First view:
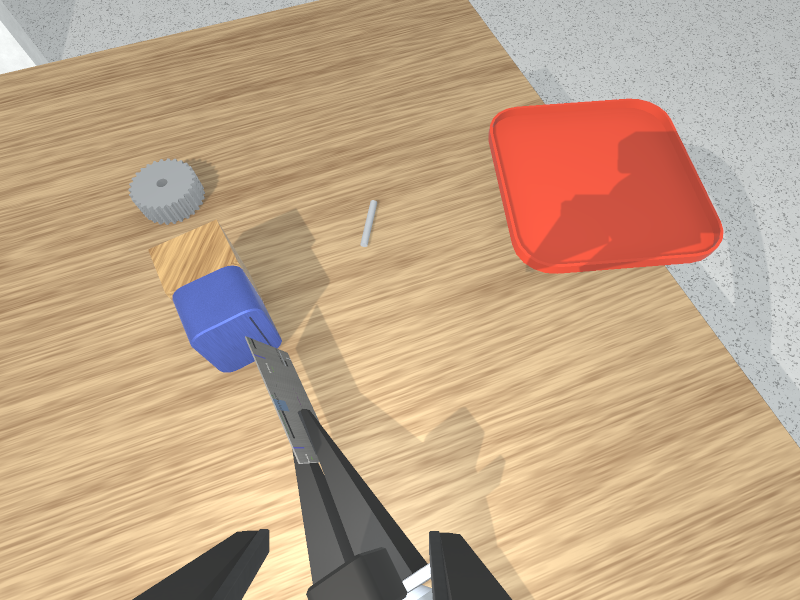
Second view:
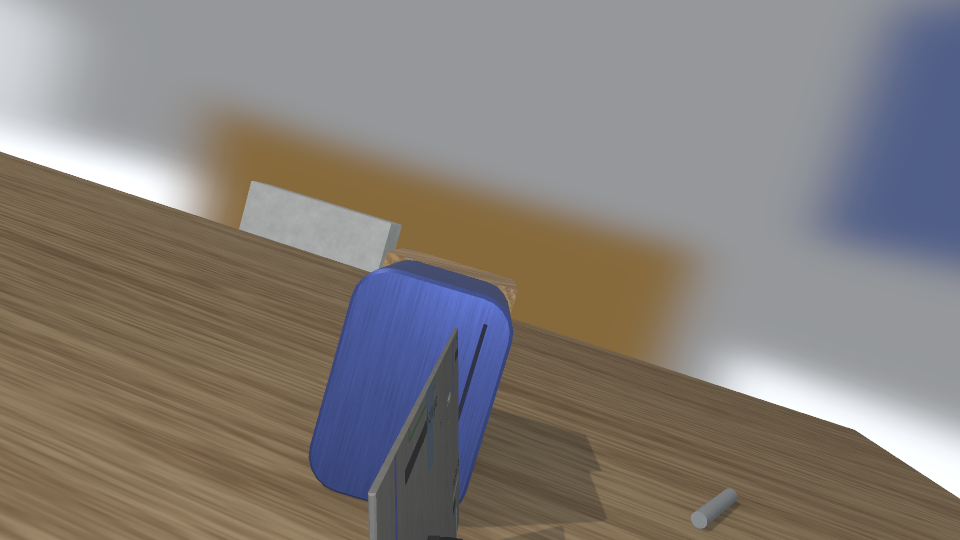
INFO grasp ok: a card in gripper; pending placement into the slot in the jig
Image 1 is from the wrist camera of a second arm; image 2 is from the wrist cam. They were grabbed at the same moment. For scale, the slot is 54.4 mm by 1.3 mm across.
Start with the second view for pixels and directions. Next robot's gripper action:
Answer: Roll the card 16° clockwise, as seen from its back end. Then push it straight in.
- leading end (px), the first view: [267, 345]
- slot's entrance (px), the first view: [262, 333]
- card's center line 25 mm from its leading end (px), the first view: [281, 376]
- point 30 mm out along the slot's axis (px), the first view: [279, 369]
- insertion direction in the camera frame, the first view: [-0.50, -0.77, 0.40]
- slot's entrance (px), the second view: [458, 413]
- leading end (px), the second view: [457, 426]
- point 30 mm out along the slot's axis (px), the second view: [450, 458]
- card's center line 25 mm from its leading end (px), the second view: [445, 469]
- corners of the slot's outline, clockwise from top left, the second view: [482, 327], [486, 328], [436, 497], [431, 496]
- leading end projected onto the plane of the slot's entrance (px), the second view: [459, 413]
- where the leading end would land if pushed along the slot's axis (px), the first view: [262, 333]
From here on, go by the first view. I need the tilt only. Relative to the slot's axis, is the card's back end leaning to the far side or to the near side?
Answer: far side
